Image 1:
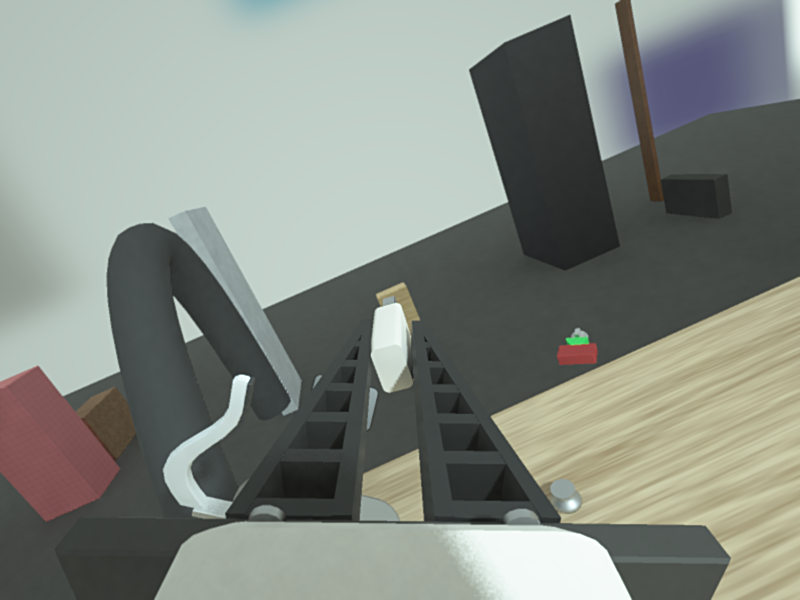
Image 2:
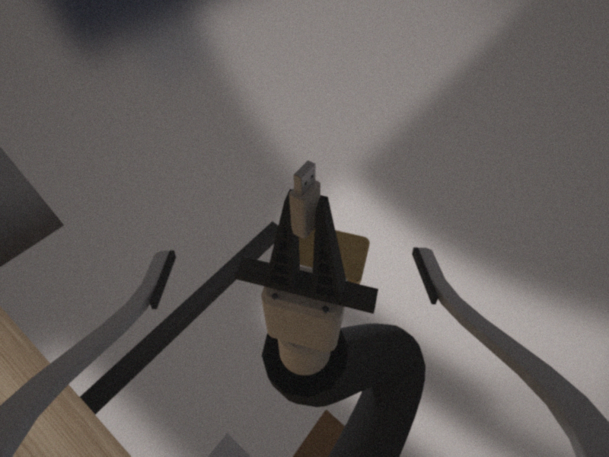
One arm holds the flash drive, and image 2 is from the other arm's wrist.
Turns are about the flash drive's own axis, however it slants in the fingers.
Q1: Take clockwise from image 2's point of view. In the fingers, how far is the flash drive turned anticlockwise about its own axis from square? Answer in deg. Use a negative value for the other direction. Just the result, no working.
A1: -18
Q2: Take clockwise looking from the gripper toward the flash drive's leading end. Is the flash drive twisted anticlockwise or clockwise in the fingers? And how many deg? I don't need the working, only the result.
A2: Anticlockwise, 18 deg
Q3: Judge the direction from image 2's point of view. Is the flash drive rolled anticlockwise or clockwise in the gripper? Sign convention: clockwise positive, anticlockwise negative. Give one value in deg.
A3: 18
